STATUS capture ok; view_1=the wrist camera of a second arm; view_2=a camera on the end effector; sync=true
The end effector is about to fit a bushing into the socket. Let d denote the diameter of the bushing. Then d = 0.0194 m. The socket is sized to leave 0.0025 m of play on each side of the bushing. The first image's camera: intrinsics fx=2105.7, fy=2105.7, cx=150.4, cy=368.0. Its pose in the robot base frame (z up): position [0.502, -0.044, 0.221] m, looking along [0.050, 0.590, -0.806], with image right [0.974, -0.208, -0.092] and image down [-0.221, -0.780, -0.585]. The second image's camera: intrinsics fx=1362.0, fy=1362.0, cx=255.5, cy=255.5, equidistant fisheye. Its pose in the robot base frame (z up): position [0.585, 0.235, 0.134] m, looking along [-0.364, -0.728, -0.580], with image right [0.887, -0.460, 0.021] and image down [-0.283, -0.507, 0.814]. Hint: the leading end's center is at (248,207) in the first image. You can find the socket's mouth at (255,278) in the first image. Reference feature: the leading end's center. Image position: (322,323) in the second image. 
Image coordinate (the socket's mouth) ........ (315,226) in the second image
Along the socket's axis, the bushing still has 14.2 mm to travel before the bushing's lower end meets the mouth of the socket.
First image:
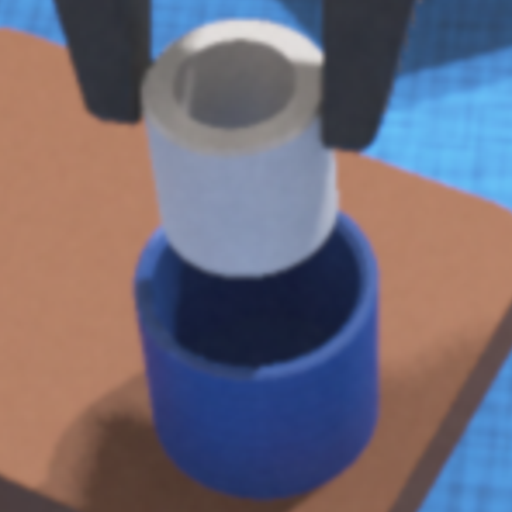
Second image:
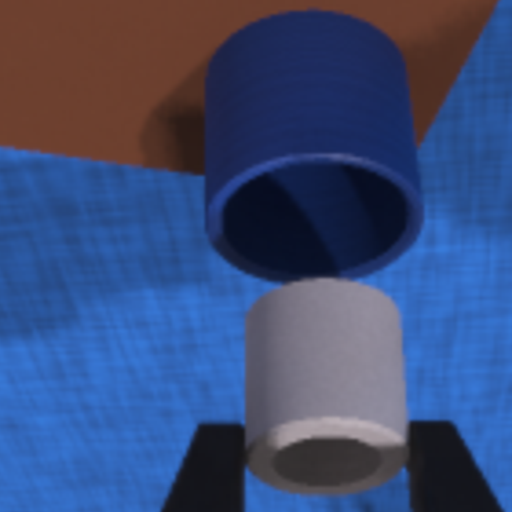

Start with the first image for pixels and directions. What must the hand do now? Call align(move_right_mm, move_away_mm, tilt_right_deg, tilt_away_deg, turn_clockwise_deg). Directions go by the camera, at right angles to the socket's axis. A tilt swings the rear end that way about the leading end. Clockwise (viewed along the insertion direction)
align(0.1, 1.3, 1, -1, 0)

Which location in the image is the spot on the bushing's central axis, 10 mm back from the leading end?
(241,145)

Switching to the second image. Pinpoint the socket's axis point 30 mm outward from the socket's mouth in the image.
(326,431)

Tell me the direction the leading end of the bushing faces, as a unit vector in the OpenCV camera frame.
[0.00, -0.81, 0.59]

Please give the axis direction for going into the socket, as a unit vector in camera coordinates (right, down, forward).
[-0.02, -0.81, 0.58]

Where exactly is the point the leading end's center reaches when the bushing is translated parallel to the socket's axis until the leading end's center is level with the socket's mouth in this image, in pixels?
(317,231)

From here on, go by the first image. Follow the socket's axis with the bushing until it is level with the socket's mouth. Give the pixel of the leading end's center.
(255,286)
